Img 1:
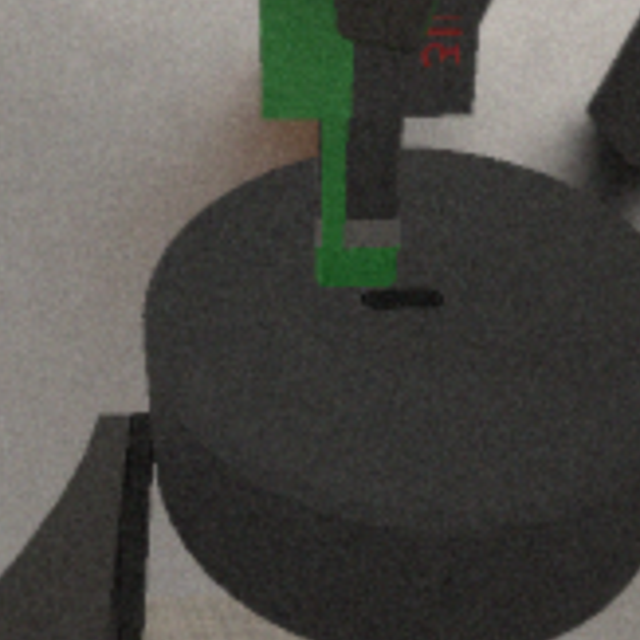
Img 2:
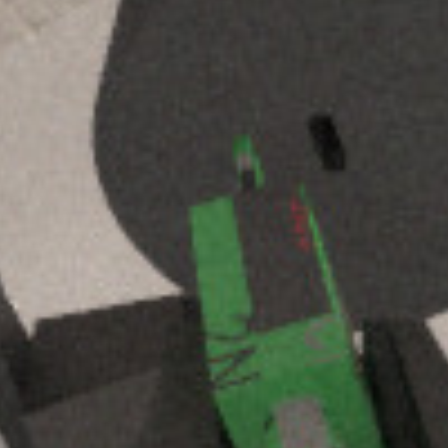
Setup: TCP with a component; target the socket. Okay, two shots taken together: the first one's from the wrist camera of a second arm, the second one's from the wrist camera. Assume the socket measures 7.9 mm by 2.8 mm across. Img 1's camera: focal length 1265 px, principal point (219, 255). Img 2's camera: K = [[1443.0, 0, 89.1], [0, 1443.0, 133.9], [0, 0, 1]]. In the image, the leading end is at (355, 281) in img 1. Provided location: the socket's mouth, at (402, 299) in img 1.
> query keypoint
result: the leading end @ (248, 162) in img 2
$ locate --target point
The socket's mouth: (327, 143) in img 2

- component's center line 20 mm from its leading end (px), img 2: (271, 272)
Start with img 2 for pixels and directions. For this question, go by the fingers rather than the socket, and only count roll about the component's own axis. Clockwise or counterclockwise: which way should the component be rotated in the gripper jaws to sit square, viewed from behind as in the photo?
Clockwise
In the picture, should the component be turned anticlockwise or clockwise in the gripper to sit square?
clockwise
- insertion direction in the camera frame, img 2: [0.13, -0.53, 0.84]
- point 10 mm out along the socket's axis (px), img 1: (410, 216)
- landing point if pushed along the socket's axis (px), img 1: (351, 350)
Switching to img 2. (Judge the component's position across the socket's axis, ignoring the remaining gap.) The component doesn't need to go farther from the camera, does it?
Yes, it does.
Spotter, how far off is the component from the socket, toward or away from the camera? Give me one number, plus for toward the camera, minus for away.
+3 mm
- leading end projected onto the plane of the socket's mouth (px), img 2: (251, 119)
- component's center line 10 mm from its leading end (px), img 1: (358, 179)
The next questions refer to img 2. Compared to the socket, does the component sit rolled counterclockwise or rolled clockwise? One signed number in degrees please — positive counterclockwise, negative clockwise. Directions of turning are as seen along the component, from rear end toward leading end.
-1
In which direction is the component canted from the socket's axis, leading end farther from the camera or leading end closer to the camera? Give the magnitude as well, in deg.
3° farther
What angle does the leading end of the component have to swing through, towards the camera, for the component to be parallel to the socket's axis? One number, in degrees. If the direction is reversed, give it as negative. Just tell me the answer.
+3
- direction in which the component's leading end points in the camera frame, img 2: [-0.01, -0.49, 0.87]
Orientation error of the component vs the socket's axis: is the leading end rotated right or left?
left
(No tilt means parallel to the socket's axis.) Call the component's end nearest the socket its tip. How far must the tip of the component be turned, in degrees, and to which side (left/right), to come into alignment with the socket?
8 degrees, right
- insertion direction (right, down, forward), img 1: [0.03, 0.77, 0.64]
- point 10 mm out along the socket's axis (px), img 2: (328, 196)
